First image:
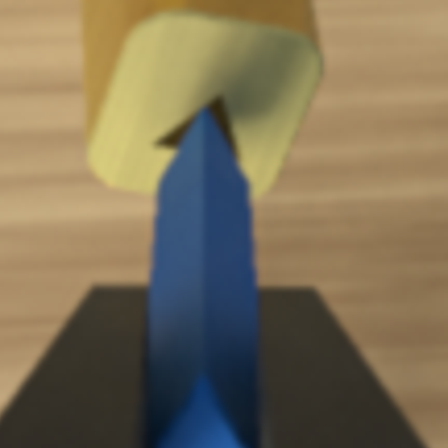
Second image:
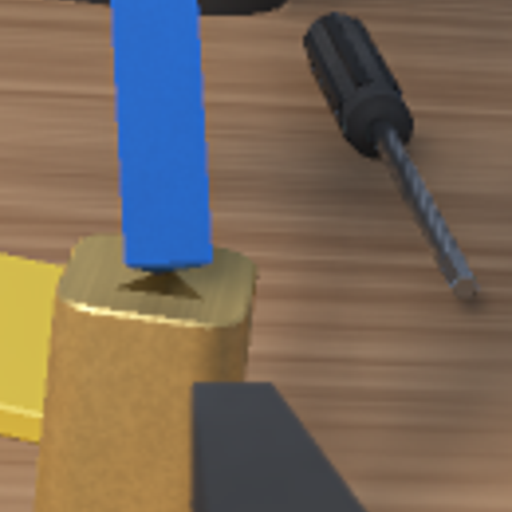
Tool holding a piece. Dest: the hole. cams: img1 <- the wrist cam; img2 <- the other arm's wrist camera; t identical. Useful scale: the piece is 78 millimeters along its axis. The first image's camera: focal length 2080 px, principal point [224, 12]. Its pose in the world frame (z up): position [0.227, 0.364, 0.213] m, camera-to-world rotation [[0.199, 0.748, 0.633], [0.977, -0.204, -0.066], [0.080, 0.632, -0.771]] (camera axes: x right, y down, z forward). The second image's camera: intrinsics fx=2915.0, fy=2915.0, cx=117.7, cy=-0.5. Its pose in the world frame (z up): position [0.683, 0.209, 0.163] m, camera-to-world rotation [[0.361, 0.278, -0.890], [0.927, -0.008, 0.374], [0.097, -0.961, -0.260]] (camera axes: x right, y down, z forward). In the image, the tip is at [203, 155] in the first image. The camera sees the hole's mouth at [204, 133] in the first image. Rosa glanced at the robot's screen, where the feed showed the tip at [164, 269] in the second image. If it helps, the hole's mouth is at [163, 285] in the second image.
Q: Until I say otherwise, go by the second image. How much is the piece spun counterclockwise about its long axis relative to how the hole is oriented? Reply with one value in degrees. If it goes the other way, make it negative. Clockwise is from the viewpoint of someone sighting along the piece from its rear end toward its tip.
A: 16
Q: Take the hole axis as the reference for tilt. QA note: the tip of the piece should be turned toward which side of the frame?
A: Left
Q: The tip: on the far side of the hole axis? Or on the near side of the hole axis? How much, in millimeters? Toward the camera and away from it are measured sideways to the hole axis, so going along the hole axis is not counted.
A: Near side, 1.1 mm
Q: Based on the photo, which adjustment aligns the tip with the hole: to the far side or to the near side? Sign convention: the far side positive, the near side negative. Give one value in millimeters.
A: 1.1
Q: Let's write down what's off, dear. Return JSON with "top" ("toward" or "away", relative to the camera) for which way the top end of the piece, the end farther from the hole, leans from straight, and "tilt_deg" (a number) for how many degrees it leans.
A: {"top": "away", "tilt_deg": 25}
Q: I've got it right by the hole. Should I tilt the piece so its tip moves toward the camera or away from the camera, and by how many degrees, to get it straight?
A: Tip away from the camera, 25°
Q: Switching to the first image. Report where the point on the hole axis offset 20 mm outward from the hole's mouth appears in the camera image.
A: [218, 261]
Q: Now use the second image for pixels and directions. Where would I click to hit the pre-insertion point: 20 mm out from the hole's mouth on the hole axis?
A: [180, 125]
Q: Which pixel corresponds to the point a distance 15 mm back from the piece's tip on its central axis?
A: [157, 143]
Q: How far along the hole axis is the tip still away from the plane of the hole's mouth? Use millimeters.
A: 2.4 mm
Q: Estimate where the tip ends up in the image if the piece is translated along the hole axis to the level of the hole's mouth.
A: [162, 288]
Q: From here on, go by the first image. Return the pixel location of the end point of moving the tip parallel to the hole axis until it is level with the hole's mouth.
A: [202, 140]
